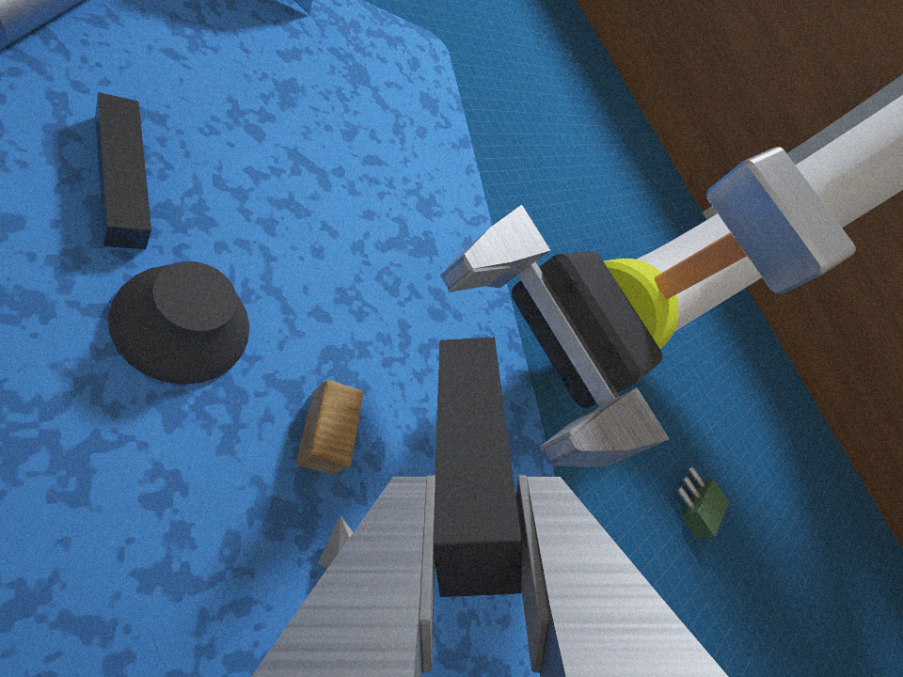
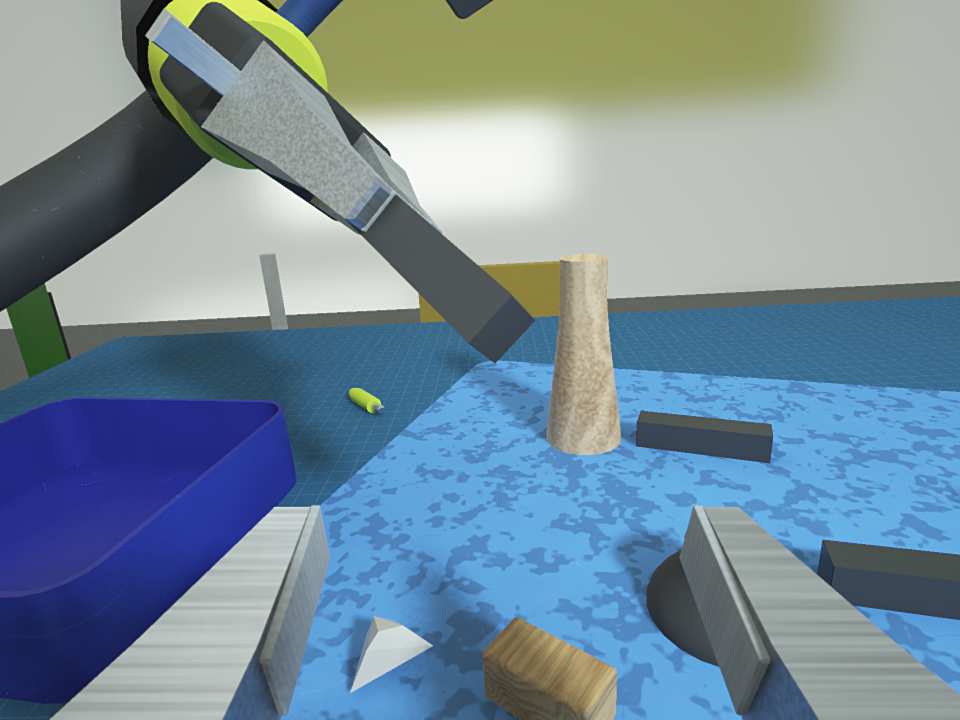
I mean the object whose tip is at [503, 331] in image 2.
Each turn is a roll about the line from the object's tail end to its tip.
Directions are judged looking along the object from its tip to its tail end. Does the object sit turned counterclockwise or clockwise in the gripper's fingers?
Clockwise
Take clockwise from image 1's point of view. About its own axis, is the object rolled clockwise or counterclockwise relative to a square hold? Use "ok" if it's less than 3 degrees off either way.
Counterclockwise
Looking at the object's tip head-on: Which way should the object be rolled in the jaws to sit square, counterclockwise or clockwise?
Counterclockwise
